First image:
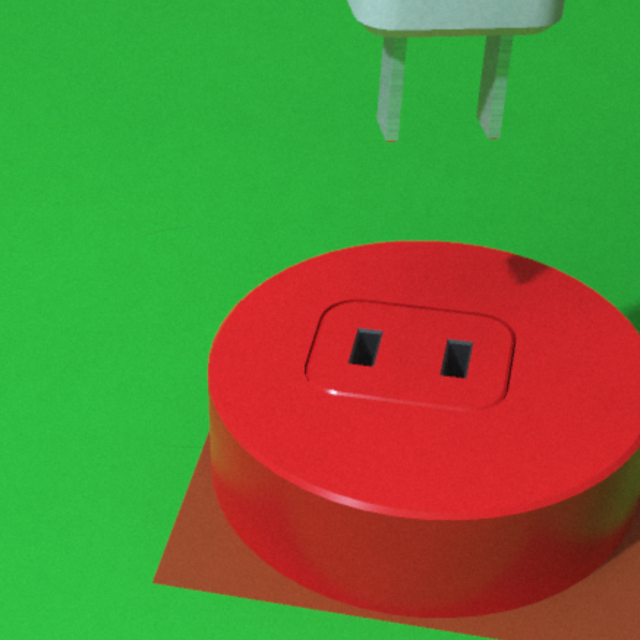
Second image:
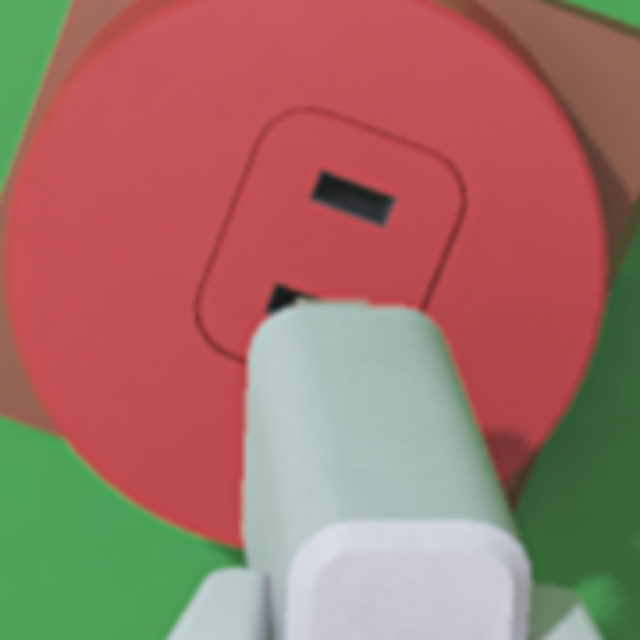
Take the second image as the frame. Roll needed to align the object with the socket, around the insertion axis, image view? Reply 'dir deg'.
cw 19

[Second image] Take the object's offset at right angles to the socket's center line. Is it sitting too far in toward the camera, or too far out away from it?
Too far out away from it

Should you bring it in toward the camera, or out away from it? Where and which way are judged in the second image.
In toward the camera

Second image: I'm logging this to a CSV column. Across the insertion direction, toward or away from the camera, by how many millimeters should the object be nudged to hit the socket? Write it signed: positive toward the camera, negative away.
1.2

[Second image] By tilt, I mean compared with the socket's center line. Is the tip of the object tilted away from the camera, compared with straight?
No

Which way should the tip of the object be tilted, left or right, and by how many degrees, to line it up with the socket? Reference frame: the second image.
Right, 5 degrees

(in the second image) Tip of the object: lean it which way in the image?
Right

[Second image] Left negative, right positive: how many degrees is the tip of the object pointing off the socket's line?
-5°
